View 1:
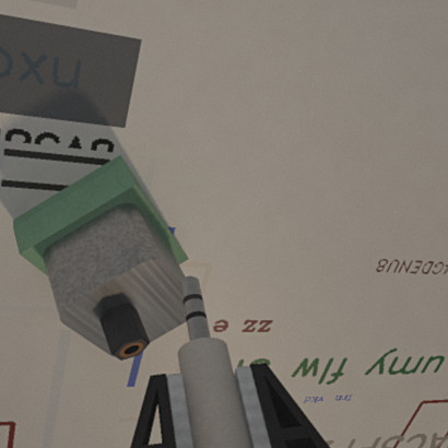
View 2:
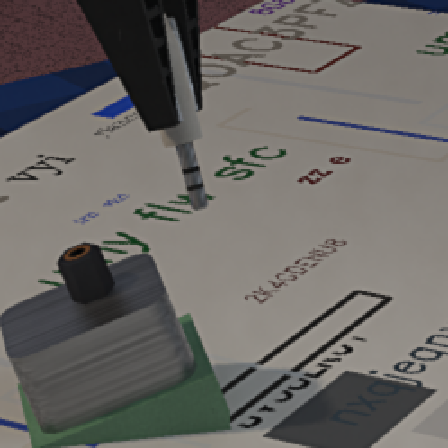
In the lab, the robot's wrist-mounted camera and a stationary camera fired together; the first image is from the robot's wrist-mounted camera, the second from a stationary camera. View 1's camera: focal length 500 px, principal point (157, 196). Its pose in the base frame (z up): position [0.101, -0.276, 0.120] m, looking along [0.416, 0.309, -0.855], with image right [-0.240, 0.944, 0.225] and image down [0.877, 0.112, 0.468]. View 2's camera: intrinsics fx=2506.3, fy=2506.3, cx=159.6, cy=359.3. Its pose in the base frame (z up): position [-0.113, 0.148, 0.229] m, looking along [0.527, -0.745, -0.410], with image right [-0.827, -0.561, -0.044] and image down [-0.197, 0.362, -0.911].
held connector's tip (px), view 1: (189, 280)
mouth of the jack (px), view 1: (131, 349)
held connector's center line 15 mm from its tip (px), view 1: (203, 356)
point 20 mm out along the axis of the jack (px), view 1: (162, 433)
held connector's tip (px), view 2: (200, 208)
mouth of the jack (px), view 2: (76, 252)
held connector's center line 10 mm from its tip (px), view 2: (188, 160)
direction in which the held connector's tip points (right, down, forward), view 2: [0.26, 0.94, 0.21]
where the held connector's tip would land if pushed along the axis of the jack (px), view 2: (214, 240)
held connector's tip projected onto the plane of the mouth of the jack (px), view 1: (173, 249)
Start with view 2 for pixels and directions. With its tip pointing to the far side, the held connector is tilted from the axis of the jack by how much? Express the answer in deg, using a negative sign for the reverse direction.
-13
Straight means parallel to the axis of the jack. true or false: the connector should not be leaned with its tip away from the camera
false
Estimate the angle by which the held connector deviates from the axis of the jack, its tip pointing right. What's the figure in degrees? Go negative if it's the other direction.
-7
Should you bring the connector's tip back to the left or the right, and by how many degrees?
The right, 7°
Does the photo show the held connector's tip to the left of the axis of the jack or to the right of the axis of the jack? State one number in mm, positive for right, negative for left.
26.9
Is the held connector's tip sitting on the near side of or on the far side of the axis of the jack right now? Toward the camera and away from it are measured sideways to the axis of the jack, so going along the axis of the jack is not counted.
near side
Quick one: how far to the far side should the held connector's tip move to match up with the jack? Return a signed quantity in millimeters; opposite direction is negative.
22.4
